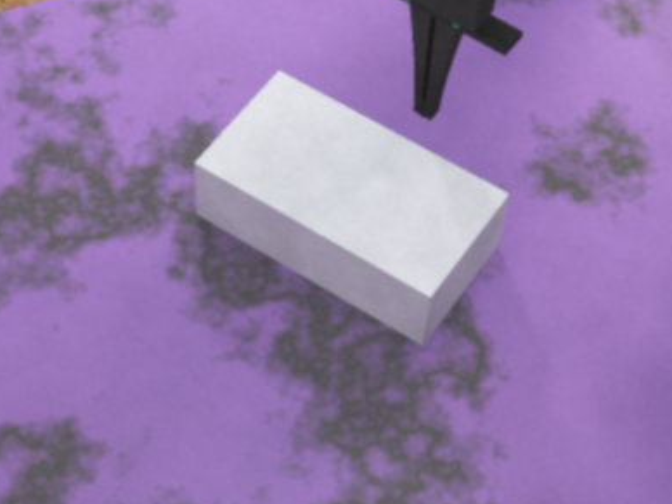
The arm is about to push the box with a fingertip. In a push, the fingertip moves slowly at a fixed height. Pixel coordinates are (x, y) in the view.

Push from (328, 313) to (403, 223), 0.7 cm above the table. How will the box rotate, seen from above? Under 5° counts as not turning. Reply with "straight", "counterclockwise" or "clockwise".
counterclockwise
